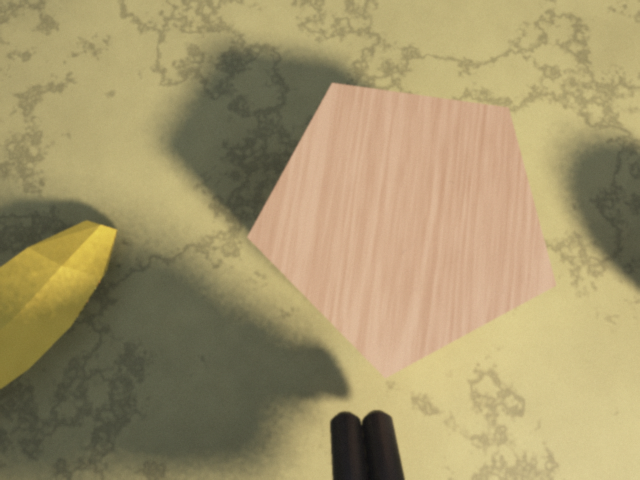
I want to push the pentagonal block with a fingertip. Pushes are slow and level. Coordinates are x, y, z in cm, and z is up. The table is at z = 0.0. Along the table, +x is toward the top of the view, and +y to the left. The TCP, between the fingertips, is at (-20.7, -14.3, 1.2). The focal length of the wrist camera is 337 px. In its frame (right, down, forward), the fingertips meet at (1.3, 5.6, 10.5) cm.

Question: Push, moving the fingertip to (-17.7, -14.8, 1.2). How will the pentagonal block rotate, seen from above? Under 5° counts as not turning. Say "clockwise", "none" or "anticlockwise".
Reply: none

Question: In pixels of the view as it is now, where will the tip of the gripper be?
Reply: (374, 320)

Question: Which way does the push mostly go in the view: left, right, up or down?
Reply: up

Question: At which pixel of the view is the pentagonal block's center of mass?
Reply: (389, 227)
